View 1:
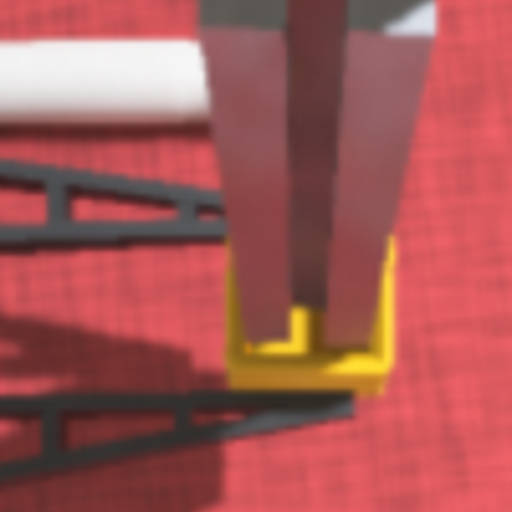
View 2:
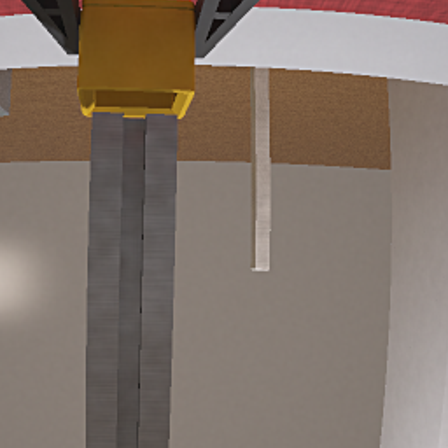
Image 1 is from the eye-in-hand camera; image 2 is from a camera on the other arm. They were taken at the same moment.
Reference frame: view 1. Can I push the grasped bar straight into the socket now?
Yes. It's lined up and straight, so guide it straight in.
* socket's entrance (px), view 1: (309, 290)
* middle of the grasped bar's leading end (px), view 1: (309, 284)
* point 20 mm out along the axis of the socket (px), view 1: (309, 261)
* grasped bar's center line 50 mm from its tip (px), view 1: (311, 198)
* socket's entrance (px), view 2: (134, 104)
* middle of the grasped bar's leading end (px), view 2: (133, 122)
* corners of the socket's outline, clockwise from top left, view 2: (91, 92), (179, 95), (171, 116), (94, 113)
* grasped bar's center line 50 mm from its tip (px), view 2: (128, 322)
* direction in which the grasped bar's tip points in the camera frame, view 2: [0.02, -1.00, -0.08]
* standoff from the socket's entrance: 4.7 mm
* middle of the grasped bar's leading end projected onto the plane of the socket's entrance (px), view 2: (134, 104)
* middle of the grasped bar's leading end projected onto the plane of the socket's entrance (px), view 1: (309, 290)
